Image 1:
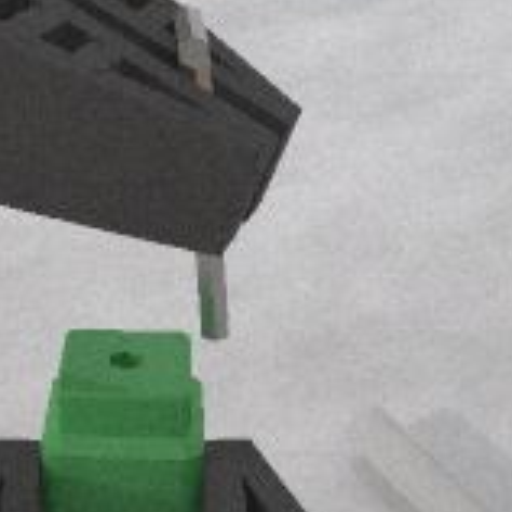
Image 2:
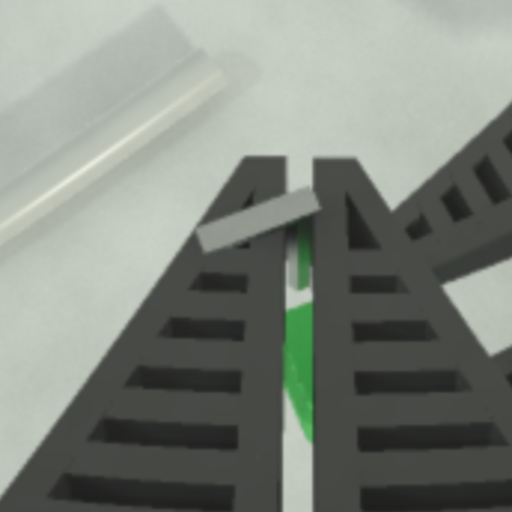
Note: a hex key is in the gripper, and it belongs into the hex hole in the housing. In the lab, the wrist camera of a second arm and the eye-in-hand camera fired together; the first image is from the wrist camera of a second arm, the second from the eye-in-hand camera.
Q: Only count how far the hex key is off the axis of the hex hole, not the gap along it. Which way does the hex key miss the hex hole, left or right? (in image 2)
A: left
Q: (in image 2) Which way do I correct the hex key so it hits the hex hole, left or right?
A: right
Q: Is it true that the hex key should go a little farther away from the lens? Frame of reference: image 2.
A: No
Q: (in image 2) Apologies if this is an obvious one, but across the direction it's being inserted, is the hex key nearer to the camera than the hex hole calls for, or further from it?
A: further
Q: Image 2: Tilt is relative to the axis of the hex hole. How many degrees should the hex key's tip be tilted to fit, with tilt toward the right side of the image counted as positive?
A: 3°
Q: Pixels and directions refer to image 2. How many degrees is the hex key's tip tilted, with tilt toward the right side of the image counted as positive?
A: -3°
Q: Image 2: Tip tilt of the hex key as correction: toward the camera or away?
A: As correction, the tip should be tilted 5° toward the camera.
